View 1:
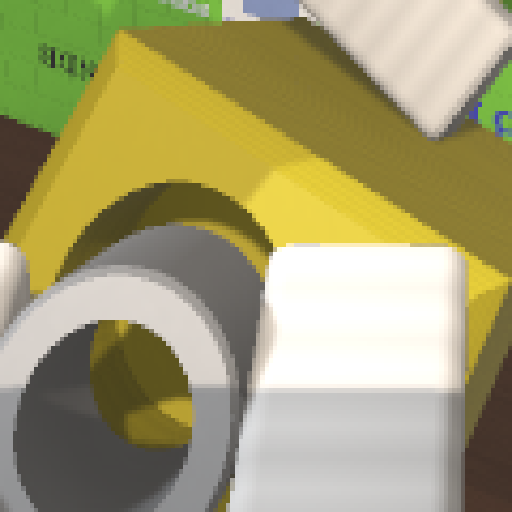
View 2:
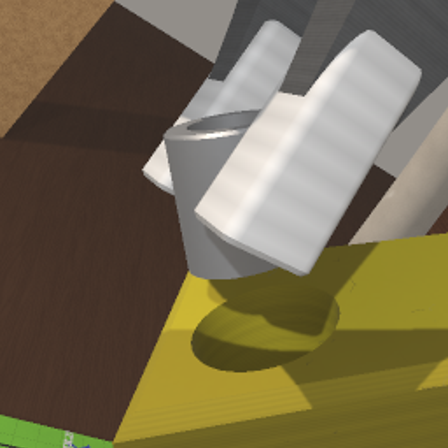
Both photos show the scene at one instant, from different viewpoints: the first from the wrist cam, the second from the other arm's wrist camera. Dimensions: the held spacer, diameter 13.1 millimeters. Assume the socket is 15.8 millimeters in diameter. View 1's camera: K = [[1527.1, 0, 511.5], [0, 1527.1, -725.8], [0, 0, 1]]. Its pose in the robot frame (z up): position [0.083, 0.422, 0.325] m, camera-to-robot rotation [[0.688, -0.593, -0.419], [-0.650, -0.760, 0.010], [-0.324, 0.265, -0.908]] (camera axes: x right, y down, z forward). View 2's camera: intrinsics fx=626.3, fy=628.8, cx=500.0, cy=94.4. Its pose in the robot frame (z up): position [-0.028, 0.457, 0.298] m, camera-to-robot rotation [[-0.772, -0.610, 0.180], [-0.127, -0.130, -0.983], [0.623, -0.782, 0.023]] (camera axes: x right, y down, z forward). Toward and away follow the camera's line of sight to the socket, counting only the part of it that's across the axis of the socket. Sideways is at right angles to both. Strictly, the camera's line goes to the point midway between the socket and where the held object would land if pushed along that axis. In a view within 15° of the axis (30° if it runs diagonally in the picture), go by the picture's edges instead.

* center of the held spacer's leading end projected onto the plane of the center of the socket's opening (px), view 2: (259, 313)
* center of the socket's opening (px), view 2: (268, 323)
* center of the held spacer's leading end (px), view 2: (252, 252)
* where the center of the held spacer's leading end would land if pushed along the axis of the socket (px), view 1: (206, 330)
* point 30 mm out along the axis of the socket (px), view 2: (236, 63)

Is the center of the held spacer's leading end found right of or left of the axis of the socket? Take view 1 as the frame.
right

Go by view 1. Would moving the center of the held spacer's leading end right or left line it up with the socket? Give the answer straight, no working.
left
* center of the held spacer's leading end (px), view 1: (165, 357)
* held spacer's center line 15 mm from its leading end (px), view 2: (230, 122)
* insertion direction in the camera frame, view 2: [0.01, 0.96, 0.27]

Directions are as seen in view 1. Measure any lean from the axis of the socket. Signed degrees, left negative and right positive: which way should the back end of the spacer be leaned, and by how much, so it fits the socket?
-8°
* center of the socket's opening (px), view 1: (166, 328)

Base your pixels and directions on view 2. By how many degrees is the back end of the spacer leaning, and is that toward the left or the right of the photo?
2°, toward the left.
